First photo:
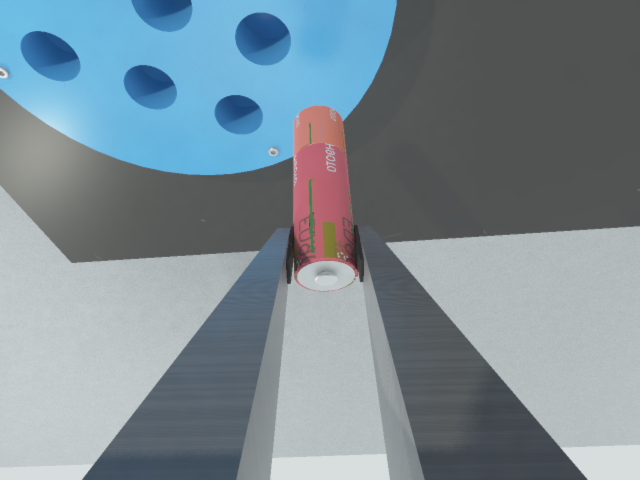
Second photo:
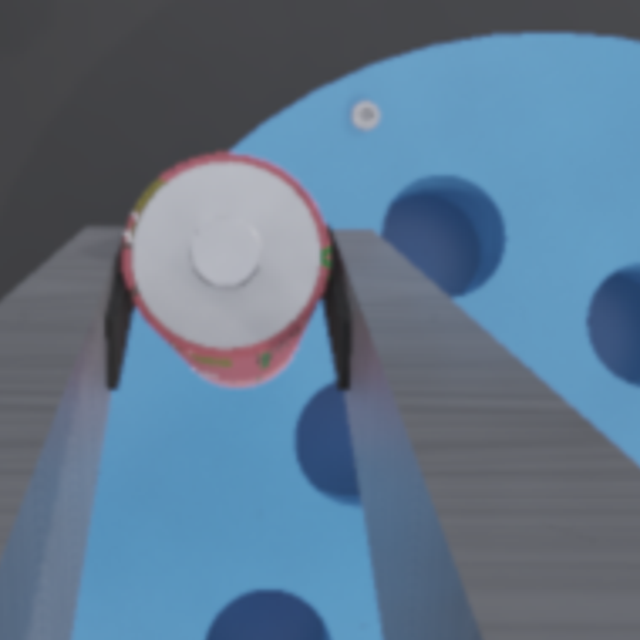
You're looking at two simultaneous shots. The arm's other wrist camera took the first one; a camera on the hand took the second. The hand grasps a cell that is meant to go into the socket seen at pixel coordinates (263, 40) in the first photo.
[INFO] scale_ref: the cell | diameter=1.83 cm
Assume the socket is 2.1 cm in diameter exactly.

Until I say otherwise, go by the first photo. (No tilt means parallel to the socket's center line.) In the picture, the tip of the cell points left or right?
left

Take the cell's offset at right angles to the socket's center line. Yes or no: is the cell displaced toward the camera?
No

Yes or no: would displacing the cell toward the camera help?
Yes

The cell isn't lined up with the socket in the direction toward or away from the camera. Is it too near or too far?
Too far

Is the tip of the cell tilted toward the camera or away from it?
toward

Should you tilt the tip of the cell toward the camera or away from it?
away

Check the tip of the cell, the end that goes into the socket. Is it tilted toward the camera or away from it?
Toward the camera

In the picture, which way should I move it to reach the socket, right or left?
left
